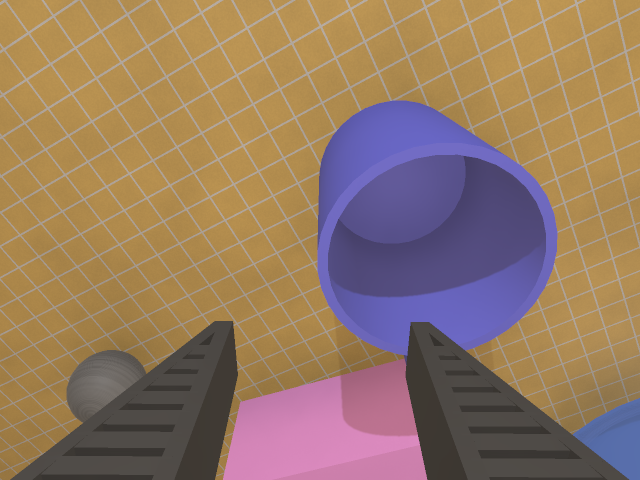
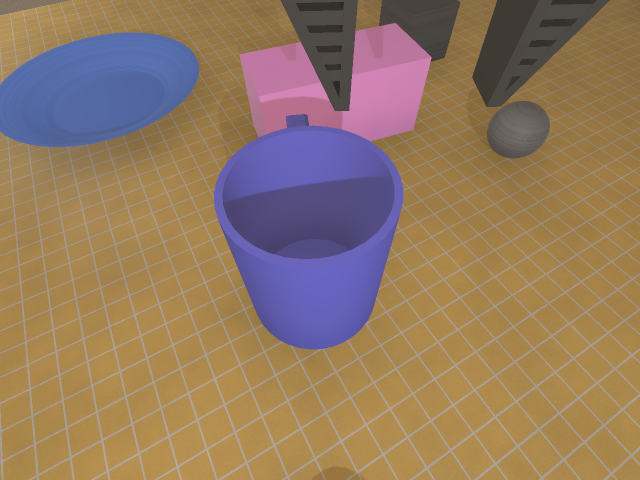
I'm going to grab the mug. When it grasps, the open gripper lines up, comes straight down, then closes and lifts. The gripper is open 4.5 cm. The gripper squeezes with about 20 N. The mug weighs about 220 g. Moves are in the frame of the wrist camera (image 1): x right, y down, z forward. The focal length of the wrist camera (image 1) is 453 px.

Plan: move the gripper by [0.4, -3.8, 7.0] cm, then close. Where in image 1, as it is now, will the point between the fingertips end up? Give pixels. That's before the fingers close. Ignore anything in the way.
[330, 217]

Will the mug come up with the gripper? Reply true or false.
true

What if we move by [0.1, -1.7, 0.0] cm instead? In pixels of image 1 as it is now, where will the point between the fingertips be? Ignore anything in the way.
[324, 284]

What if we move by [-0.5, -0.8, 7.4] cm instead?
[309, 289]

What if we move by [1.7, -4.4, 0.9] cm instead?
[382, 185]

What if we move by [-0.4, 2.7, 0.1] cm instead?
[305, 448]

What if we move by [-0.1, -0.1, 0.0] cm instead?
[319, 346]

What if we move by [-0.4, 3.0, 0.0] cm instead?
[307, 464]
